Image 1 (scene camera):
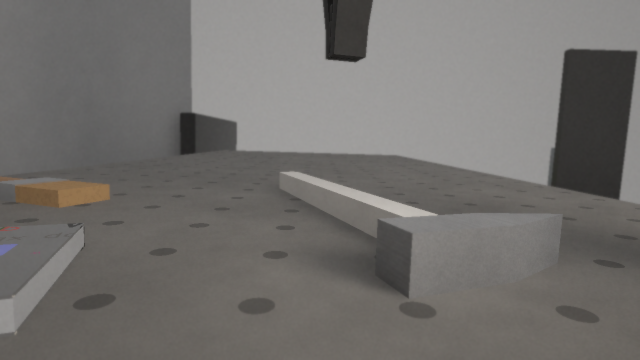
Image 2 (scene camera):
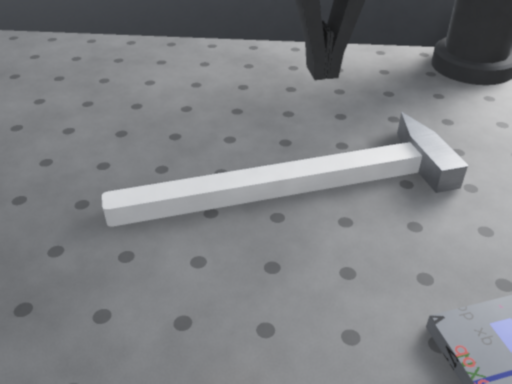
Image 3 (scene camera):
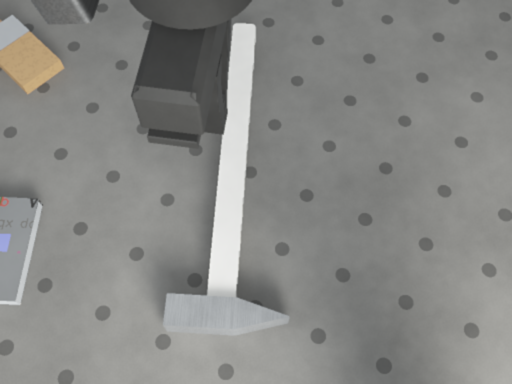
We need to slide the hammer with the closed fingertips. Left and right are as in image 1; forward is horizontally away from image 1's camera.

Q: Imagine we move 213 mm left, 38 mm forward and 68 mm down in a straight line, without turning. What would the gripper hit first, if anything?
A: Nothing
